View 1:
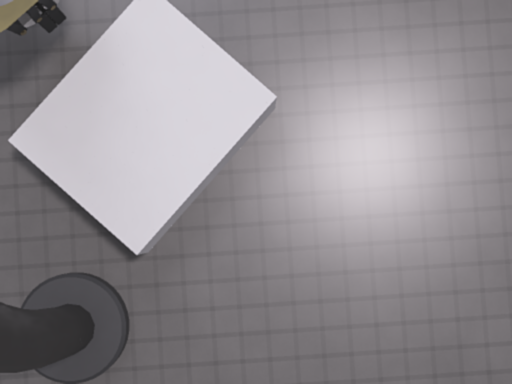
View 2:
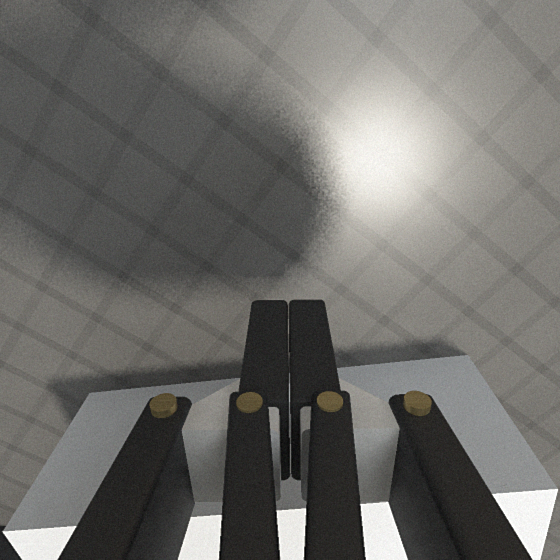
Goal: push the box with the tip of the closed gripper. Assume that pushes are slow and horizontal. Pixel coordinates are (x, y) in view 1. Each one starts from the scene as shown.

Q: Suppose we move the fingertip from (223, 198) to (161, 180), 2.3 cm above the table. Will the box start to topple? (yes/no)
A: no

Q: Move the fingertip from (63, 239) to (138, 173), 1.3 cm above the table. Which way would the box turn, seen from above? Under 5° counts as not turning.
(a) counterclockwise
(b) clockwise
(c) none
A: a

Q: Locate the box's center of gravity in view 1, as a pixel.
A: (148, 123)
